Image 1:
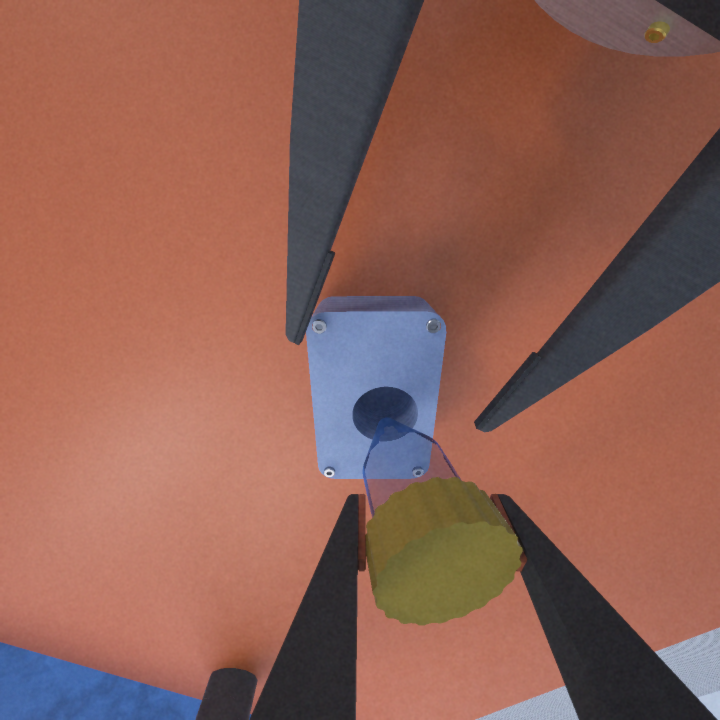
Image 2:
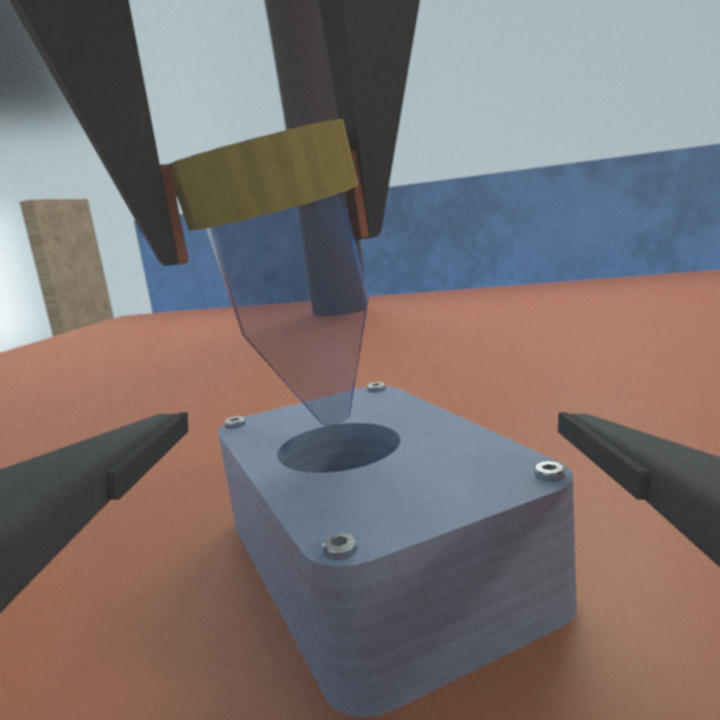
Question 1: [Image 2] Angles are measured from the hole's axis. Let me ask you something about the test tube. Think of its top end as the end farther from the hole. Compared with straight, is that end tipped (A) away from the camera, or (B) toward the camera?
B
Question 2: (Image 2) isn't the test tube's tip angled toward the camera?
no
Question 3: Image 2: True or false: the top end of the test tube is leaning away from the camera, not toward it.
False
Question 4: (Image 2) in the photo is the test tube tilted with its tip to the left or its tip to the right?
right
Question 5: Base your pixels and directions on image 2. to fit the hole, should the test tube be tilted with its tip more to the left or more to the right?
left
